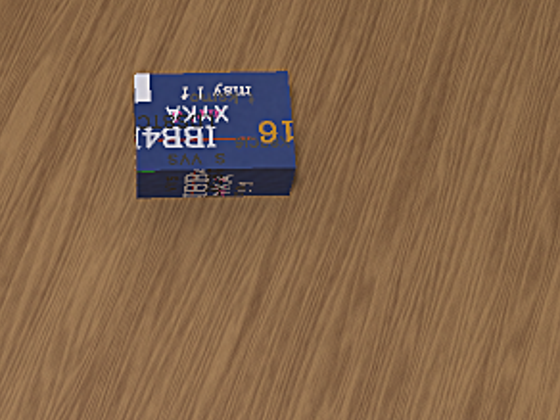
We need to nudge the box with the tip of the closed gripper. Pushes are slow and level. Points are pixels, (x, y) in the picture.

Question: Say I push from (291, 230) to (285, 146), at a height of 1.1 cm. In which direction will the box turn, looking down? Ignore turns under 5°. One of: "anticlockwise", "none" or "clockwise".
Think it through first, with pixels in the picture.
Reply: In the picture, it goes mostly up.
The center of mass is at (212, 134). Projected to the push's height, it's at (211, 139).
The push's line passes right of the center of mass.
Pushing up, right of the center of mass, turns it counterclockwise.
Answer: anticlockwise
